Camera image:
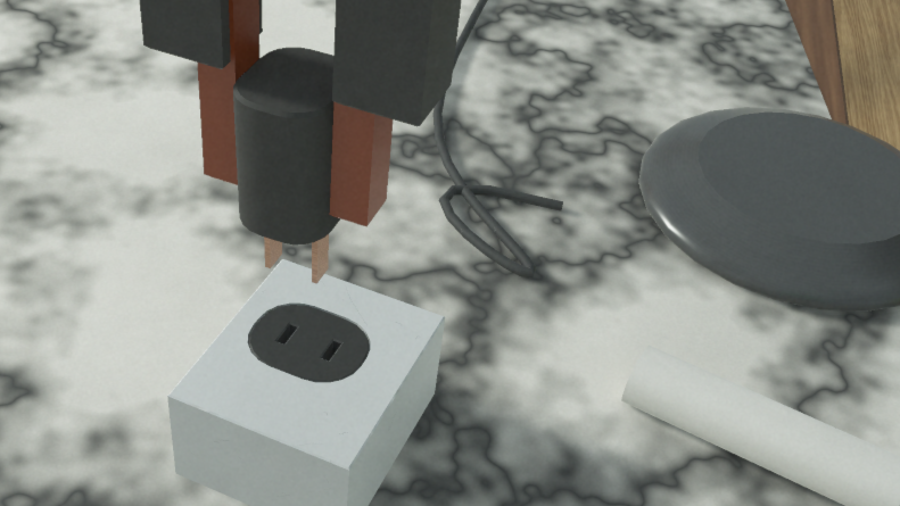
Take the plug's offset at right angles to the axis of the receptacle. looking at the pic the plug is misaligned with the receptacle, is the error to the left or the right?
to the left
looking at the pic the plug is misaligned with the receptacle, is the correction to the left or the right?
to the right
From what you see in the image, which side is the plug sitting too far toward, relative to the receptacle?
The left
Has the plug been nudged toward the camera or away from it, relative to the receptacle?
Away from it
